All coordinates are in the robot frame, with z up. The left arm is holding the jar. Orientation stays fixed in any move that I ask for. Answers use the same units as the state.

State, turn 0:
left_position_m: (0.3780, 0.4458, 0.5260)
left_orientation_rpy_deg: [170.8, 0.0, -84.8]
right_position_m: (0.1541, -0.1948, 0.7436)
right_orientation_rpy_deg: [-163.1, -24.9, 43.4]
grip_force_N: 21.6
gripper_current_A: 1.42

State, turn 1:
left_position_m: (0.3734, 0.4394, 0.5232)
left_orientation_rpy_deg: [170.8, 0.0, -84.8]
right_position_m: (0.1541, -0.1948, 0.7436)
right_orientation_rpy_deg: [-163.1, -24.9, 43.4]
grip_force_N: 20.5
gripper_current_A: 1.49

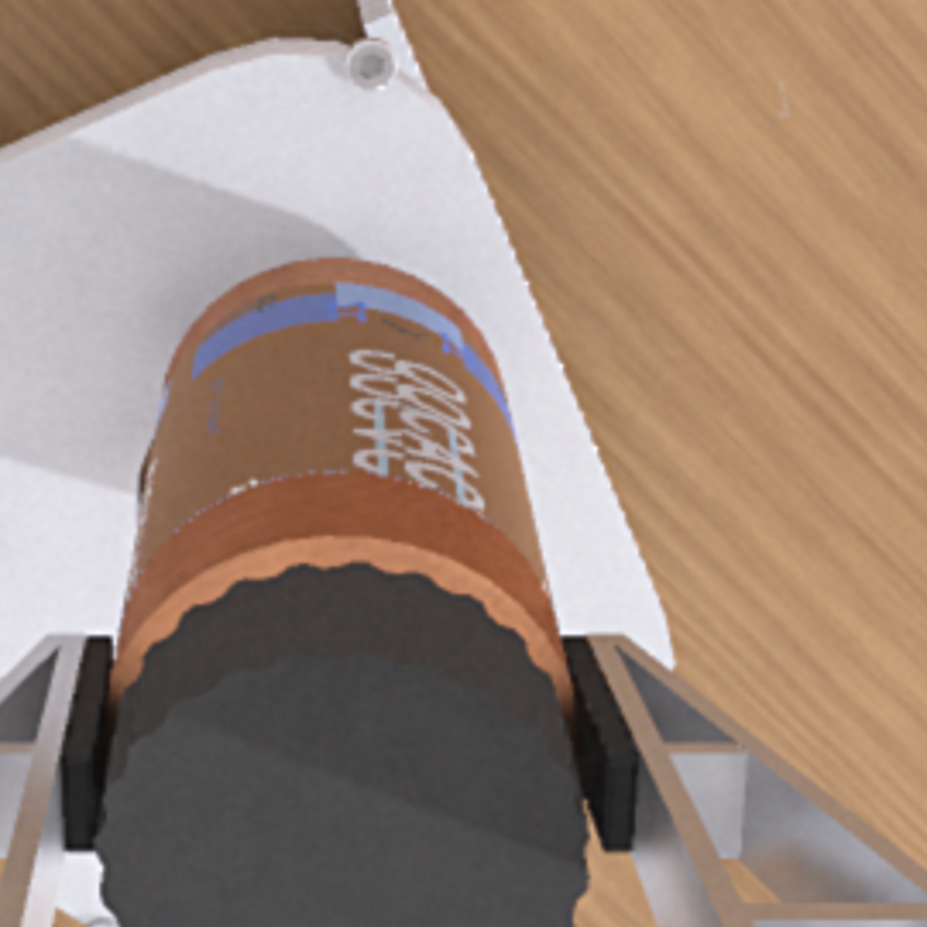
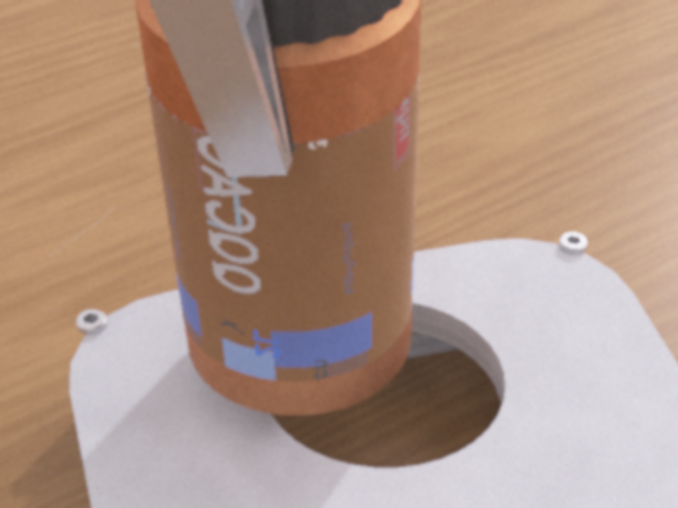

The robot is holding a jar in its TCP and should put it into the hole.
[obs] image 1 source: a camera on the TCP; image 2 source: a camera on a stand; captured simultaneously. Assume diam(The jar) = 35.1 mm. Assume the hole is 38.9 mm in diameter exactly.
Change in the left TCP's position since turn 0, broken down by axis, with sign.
(-0.0046, -0.0064, -0.0028)
